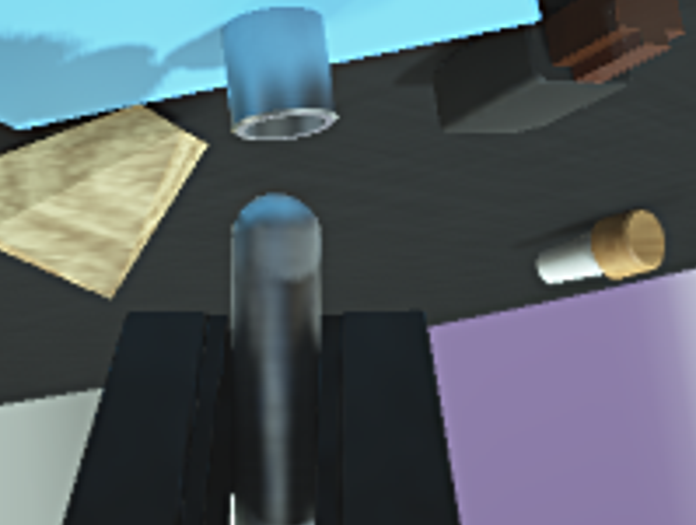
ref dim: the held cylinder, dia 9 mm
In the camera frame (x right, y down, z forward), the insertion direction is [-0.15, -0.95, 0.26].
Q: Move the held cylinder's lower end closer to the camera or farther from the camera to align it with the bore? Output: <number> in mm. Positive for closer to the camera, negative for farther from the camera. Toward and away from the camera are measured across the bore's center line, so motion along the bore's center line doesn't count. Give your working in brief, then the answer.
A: Tip at (276, 195), bore at (285, 127)
Gap along the axis ≈ 10.2 mm
Pushed straight in, it lands at (264, 98)
Its miss has a component of 31.0 px closer to the camera
Scale that way ≈ 2.47 px/mm
Offset = 31.0 / 2.47 = 12.6 mm
Final answer: -12.6
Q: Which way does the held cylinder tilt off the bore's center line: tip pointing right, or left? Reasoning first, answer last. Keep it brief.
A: Tip at (276, 195)
30 mm back along its center line: (279, 495)
If it were straight, that would be at (317, 493)
The difference has a component of 38.5 px left
At about 10.22 px/mm, that's 38.5 / 10.22 = 3.8 mm
Its back end leans asin(3.8 / 30) = 7° that way, so its tip points right
Final answer: right
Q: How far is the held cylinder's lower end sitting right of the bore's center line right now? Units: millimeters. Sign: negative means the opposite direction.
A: -1.8
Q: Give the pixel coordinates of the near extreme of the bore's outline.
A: (283, 116)
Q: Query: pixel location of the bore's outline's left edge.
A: (244, 132)
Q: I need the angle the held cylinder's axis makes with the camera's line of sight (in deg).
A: 82
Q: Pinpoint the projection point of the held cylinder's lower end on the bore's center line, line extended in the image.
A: (296, 215)
